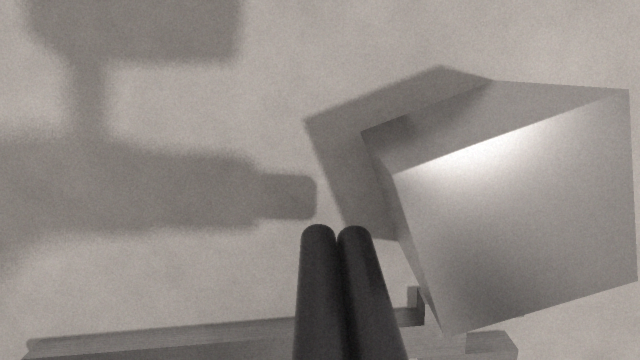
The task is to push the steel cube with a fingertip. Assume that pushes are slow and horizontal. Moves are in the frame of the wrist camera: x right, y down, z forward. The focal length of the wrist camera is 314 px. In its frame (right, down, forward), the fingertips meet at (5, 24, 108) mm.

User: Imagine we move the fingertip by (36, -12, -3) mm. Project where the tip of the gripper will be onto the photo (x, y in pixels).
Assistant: (444, 218)

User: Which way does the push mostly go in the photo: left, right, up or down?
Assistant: right

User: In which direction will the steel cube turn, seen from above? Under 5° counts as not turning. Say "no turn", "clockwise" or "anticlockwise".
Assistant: no turn
